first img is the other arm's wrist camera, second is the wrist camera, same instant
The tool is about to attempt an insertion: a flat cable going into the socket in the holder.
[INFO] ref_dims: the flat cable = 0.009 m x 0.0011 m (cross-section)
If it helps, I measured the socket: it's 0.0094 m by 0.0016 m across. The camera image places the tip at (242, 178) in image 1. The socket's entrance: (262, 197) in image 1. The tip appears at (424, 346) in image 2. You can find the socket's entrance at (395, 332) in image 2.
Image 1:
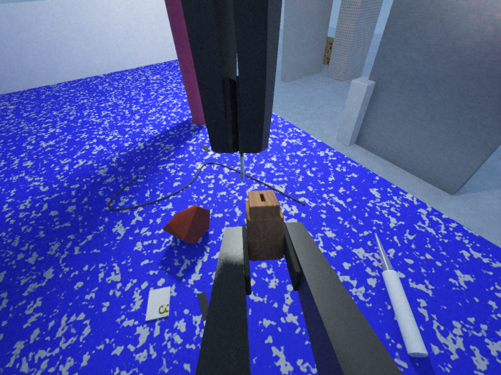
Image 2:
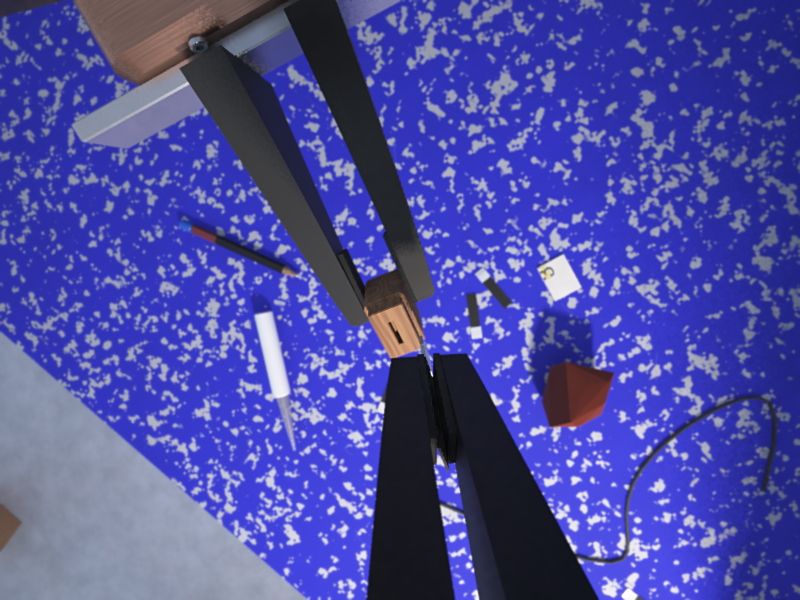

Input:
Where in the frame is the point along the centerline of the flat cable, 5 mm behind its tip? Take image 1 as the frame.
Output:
(242, 167)
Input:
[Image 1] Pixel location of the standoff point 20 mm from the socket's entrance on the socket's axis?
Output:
(261, 151)
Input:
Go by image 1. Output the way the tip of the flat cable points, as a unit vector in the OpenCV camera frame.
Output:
[0.03, 0.96, 0.28]
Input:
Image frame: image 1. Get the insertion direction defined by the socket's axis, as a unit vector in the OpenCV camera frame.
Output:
[0.05, 0.95, 0.30]
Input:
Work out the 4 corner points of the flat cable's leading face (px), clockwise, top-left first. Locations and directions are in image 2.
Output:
(418, 336), (422, 335), (429, 356), (426, 357)
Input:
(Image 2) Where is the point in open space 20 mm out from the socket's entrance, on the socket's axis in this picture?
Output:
(399, 372)
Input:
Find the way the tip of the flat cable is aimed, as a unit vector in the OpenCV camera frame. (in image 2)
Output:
[-0.05, -0.52, 0.85]
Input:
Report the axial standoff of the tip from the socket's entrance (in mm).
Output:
8
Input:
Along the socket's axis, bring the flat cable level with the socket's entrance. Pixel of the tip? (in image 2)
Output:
(421, 331)
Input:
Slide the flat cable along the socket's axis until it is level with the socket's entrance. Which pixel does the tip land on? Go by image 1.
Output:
(243, 196)
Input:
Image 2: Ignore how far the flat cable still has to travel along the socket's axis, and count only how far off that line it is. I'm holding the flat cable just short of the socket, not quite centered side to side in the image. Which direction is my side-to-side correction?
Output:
Leftward.
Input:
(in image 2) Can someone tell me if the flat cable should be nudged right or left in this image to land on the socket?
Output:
It should be nudged left.
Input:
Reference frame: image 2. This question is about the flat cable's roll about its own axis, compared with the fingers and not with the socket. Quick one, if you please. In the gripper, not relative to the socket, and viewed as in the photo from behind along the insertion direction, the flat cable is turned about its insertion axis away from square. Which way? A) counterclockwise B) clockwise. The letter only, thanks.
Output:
A
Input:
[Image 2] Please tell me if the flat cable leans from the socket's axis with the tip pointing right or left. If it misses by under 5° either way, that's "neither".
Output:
neither
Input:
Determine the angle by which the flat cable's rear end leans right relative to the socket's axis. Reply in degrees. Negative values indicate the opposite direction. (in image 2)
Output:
-1
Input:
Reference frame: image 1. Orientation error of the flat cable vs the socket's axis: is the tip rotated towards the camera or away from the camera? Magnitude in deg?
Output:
1° towards
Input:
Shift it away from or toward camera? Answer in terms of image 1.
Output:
Toward
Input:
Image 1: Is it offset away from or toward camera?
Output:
Away
